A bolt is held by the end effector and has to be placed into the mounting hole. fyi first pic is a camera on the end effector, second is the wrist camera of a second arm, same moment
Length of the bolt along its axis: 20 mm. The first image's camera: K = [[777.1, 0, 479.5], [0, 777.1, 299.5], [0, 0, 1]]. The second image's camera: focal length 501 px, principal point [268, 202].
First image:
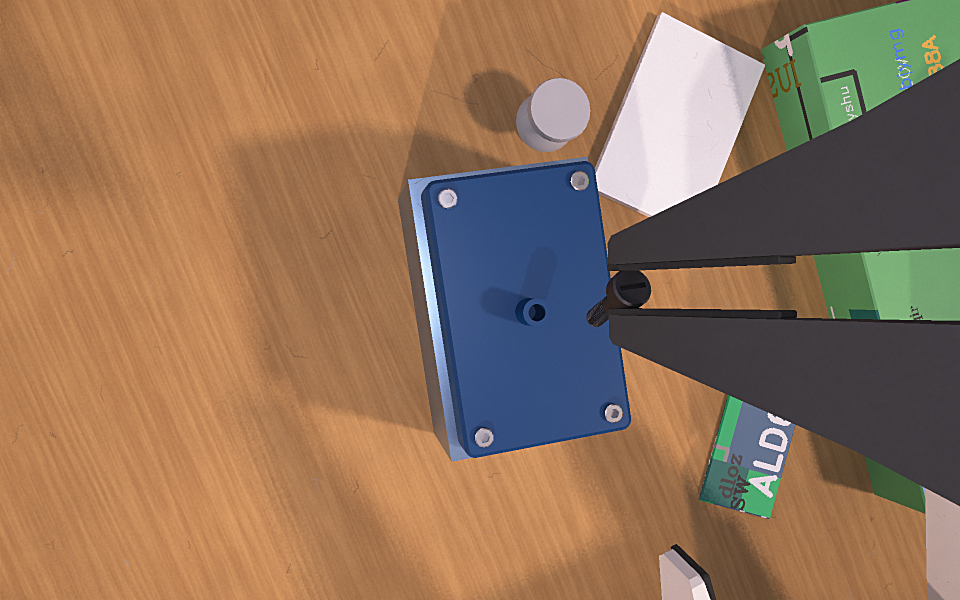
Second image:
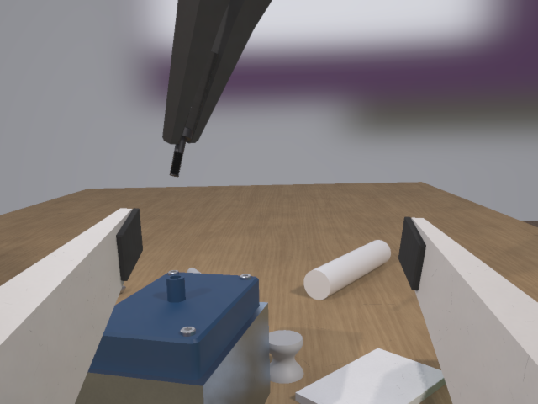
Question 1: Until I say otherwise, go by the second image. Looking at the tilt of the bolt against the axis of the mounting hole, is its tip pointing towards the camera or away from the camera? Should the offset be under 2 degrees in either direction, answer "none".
towards
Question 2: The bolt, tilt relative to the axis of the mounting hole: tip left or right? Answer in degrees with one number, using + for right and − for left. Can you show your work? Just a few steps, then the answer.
Tip at [174, 175]
10 mm back along its center line: [178, 151]
If it were straight, that would be at [172, 150]
The difference has a component of 6.2 px right
At about 2.57 px/mm, that's 6.2 / 2.57 = 2.4 mm
Its rear end leans asin(2.4 / 10) = 14° that way, so its tip points left
So: -14
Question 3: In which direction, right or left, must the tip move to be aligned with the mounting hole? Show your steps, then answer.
Tip at [174, 175], mounting hole at [175, 277]
Gap along the axis ≈ 41.7 mm
Pushed straight in, it lands at [179, 277]
Its miss has a component of 3.8 px right
Scale that way ≈ 2.49 px/mm
Offset = 3.8 / 2.49 = 1.5 mm
So: left
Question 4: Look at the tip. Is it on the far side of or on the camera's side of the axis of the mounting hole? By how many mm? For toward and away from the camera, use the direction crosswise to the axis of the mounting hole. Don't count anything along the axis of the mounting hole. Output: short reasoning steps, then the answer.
The second image: tip at [174, 175], mounting hole at [175, 277]
The first image: tip at [594, 318], mounting hole at [537, 312]
Let g be the gap along the axis, d the offset away from the second image's camera, and s the offset to the right in the second image
s ≈ 1.5 mm
In the second image it looks 39.7 mm out along the axis: 0.96 g + 0.28 d = 39.7
In the first image it looks 0.0 mm across the axis (down is positive): -0.76 d - 0.65 s = 0.0
Solving: g = 41.7 mm, d = -1.3 mm
So: camera's side, 1.3 mm
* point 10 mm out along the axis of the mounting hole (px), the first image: [546, 313]
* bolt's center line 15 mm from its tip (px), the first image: [623, 294]
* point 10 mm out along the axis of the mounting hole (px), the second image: [174, 253]
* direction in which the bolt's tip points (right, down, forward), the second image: [-0.17, 0.98, -0.14]
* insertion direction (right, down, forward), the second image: [0.02, 0.99, 0.14]
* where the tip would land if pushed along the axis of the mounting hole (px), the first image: [544, 313]
